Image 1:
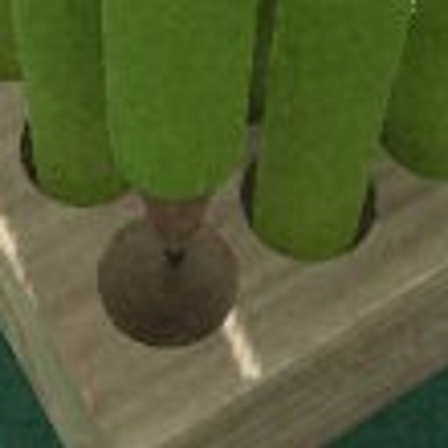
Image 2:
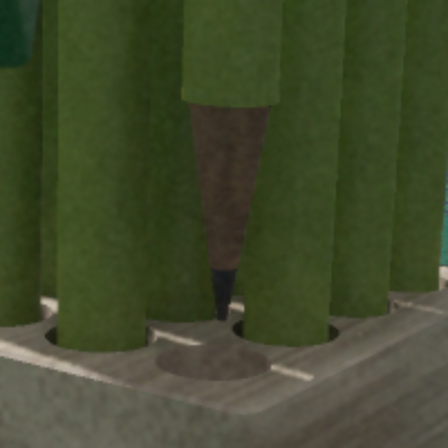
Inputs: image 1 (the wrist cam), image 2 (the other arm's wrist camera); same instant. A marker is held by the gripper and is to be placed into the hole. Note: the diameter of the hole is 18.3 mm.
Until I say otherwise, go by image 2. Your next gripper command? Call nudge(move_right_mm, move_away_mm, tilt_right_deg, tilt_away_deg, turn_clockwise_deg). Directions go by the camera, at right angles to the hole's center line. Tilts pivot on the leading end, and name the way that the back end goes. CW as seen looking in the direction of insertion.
nudge(-1.1, 0.4, 0, 0, 0)
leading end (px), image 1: [174, 263]
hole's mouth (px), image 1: [168, 278]
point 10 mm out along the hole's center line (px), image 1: [168, 246]
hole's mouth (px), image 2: [213, 361]
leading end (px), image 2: [222, 320]
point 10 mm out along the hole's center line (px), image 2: [215, 300]
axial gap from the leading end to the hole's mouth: 7 mm
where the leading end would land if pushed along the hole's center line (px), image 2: [220, 362]
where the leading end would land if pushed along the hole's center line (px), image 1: [174, 284]

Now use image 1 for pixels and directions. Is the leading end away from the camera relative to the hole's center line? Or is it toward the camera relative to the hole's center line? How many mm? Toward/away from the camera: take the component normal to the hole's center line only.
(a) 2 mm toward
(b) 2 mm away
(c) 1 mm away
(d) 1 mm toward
d
